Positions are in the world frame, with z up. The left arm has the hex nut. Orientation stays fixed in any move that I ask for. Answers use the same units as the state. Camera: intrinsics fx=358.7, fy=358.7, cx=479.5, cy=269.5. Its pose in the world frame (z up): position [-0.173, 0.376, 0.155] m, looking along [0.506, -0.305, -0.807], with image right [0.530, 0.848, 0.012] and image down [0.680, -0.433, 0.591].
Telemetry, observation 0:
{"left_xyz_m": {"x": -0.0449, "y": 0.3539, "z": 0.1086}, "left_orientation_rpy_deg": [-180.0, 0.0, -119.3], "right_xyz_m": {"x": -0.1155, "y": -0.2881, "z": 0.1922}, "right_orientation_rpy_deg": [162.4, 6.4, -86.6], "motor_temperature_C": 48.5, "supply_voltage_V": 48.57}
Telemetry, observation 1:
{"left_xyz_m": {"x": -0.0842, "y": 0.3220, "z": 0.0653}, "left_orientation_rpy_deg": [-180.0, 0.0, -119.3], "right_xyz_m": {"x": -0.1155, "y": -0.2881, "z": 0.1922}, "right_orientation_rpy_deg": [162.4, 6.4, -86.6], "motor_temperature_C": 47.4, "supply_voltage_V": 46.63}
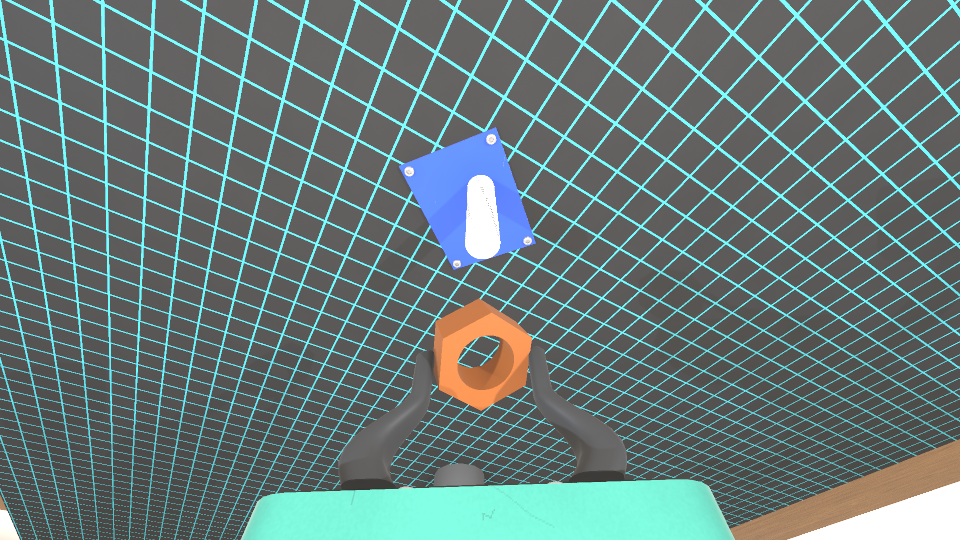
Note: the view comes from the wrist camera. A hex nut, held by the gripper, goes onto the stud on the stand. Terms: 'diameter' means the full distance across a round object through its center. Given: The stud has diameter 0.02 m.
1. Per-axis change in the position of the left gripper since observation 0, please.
{"x": -0.0393, "y": -0.0319, "z": -0.0433}
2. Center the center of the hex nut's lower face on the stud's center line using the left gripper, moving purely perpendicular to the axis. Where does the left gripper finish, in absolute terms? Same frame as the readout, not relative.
{"x": -0.0818, "y": 0.3260, "z": 0.0653}
